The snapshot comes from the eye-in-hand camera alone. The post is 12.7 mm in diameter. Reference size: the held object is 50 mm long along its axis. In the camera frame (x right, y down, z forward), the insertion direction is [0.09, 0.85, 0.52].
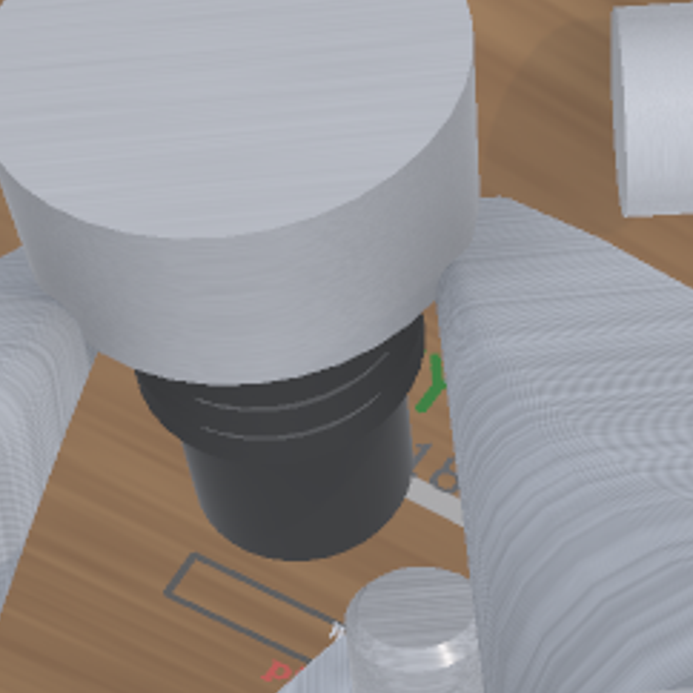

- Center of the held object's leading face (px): (303, 465)
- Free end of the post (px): (416, 606)
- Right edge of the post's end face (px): (475, 599)
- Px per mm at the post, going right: 11.7
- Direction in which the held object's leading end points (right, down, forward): [0.08, 0.64, 0.77]
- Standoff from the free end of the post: 9.2 mm
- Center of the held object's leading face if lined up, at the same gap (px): (408, 523)
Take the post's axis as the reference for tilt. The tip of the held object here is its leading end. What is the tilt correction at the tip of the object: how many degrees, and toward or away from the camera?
19° toward the camera
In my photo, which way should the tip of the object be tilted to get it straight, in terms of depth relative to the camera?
Toward the camera
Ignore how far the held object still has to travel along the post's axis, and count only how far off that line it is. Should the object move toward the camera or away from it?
toward
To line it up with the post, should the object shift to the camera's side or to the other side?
the camera's side
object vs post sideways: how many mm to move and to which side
8.3 mm, right
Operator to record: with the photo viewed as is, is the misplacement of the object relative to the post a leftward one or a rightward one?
Leftward
